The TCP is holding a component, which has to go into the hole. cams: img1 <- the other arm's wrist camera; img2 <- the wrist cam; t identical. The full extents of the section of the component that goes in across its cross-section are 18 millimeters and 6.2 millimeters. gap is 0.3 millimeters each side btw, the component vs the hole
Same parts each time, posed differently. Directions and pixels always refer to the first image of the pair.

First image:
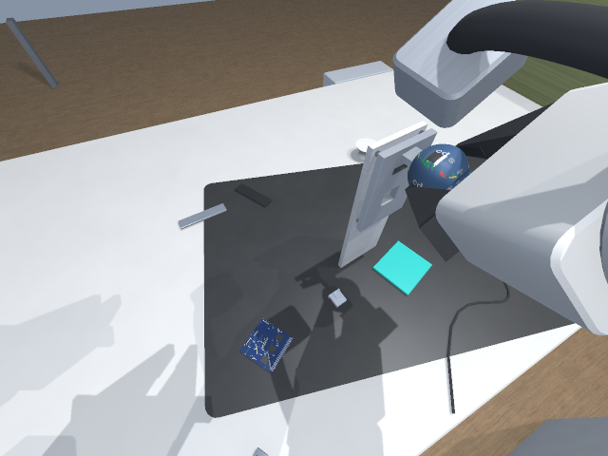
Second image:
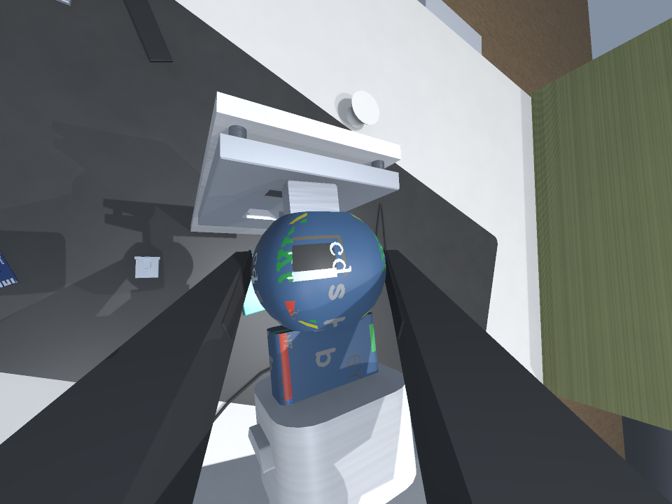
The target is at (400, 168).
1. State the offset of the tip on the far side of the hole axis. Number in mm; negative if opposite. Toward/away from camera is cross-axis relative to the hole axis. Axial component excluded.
-10.5
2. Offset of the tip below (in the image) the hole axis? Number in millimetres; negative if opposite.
-12.6
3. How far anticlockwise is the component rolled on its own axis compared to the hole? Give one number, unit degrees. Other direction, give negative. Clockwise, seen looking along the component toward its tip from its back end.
1
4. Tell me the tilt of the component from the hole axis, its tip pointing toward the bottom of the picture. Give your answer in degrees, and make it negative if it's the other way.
3
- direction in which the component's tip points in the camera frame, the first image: [-0.63, -0.64, 0.45]

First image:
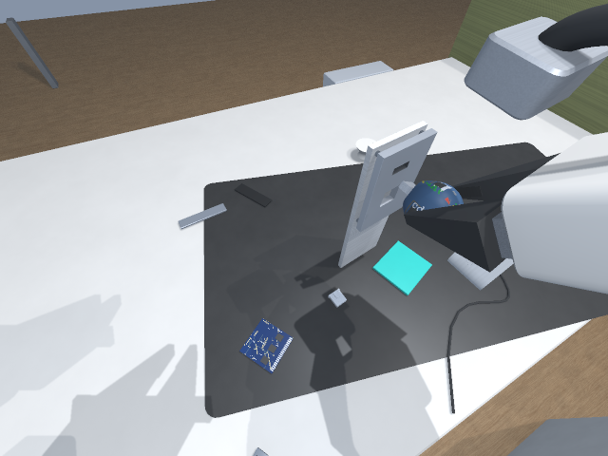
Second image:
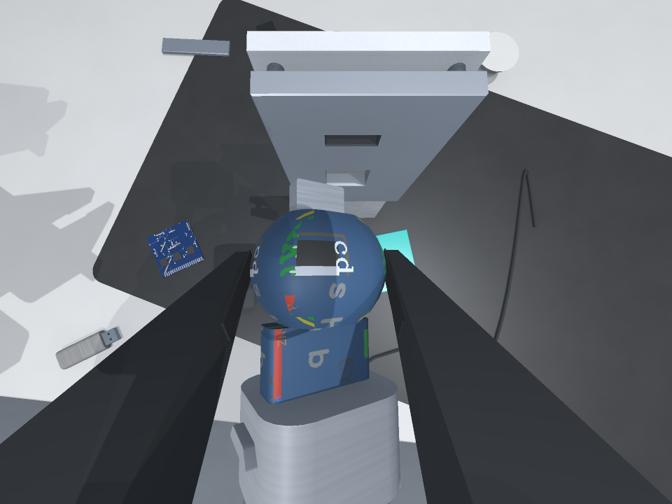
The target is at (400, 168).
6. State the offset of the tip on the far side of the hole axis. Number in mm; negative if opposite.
-9.5
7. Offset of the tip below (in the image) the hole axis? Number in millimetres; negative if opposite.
8.1
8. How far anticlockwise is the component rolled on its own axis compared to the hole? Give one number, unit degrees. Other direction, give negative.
-31
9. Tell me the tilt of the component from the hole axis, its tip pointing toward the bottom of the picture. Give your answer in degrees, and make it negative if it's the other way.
0
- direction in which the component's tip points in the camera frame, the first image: [-0.57, -0.67, 0.48]

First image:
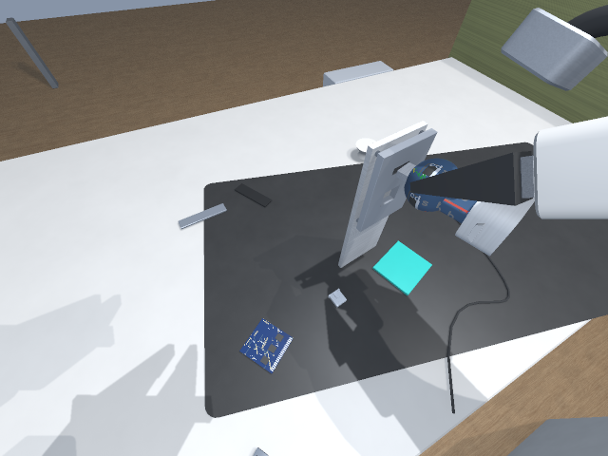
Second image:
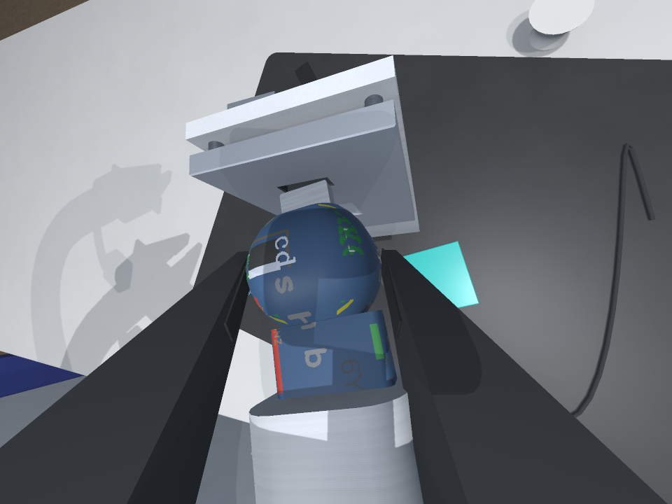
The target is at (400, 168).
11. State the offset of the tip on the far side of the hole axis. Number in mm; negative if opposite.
-0.1
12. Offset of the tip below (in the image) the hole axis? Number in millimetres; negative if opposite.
0.1
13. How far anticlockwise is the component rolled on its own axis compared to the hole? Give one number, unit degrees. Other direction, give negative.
-2
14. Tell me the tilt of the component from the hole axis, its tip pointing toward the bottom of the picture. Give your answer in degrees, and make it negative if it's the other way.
9
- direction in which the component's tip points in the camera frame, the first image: [-0.69, -0.55, 0.47]
